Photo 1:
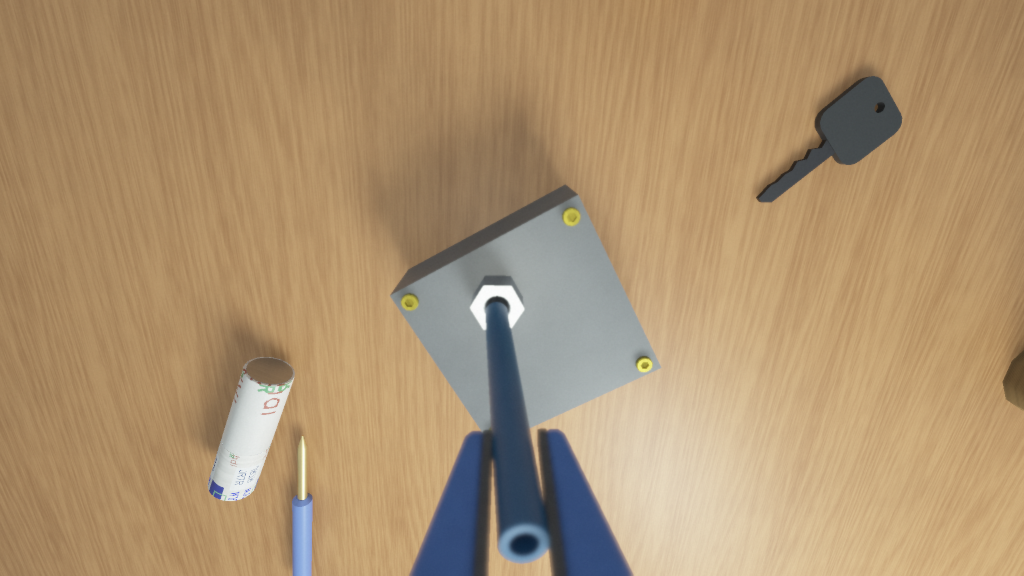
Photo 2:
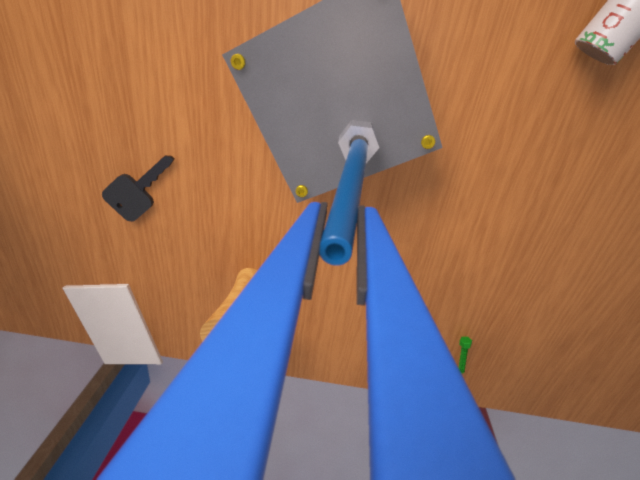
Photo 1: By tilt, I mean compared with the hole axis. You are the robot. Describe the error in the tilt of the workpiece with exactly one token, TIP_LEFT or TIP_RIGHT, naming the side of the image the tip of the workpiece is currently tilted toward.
TIP_LEFT
